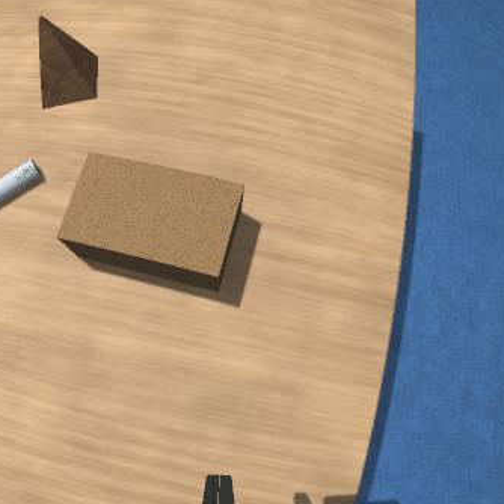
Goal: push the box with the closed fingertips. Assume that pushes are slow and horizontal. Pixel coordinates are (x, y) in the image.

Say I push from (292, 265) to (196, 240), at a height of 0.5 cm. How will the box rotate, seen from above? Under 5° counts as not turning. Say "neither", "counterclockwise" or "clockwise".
neither

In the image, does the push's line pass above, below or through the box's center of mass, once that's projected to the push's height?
Through it

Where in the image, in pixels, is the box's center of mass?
(154, 221)
